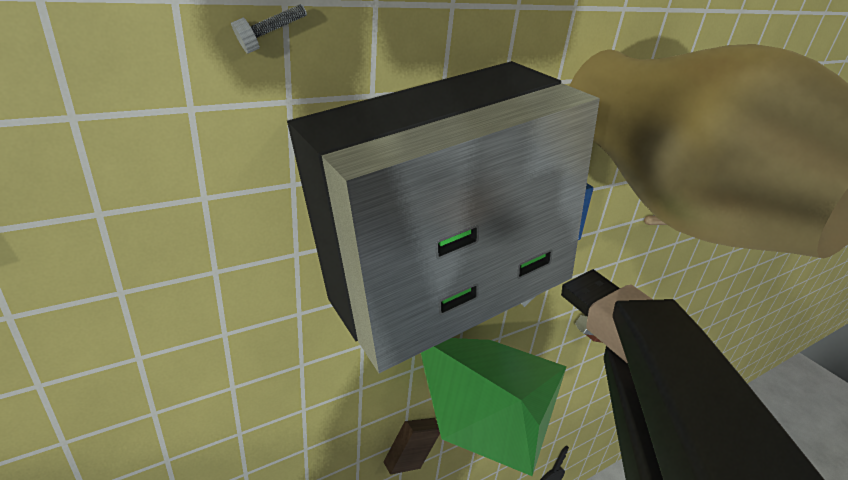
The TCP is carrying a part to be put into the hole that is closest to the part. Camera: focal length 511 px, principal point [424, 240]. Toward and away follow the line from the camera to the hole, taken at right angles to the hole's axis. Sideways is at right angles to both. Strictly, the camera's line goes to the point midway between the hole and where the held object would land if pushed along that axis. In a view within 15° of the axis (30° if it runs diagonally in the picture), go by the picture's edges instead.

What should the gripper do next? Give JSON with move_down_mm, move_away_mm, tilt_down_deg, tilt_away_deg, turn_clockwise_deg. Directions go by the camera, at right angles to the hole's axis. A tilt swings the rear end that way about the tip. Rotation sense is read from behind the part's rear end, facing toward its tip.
{"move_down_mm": 3.5, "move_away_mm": 0.1, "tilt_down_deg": 0, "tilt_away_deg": 0, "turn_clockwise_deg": 1}
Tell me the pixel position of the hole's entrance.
[534, 264]
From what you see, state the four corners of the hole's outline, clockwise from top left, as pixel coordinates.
[519, 265], [550, 251], [549, 262], [518, 277]
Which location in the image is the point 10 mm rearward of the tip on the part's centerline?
[602, 301]
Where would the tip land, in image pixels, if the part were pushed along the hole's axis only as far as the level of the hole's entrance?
[542, 255]
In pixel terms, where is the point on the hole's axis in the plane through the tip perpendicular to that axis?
[569, 291]
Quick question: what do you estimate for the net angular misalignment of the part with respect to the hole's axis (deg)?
0.0°
